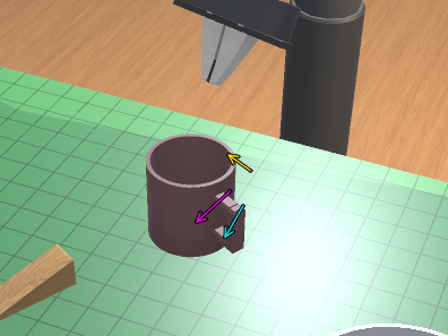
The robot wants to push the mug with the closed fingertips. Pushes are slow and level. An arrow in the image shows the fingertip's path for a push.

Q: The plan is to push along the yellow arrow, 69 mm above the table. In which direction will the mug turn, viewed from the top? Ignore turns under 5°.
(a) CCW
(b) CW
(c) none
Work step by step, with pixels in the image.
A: The push goes from (250, 170) to (228, 155).
In the image, it goes mostly left.
The center of mass is at (195, 204). Projected to the push's height, it's at (195, 169).
The push's line passes above the center of mass.
Pushing left, above the center of mass, turns it counterclockwise.
Answer: a
